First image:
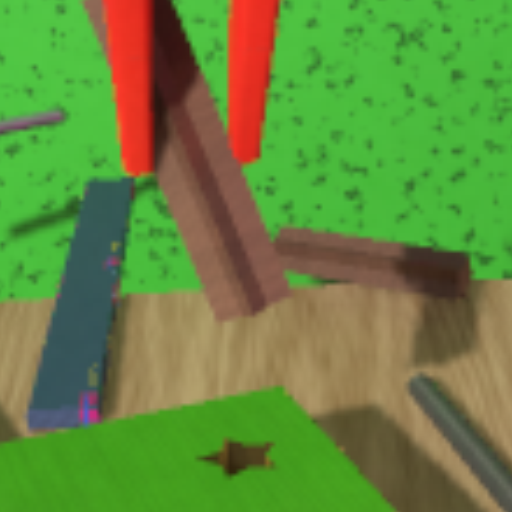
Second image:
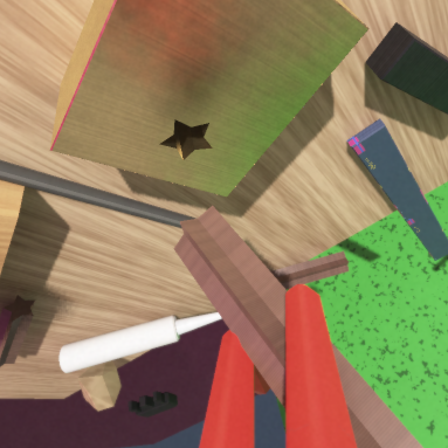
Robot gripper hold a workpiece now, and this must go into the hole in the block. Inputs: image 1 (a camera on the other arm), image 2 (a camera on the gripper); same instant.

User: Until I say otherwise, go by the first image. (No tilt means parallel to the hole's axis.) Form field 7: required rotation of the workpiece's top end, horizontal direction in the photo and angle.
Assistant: Right, 19.1°
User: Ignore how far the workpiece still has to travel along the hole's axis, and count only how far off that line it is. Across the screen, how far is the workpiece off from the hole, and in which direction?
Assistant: 4 mm to the right
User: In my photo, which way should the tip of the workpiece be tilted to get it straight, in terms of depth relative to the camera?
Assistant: Away from the camera
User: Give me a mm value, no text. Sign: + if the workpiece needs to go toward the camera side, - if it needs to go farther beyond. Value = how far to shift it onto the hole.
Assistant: 3
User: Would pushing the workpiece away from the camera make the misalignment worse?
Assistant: Yes
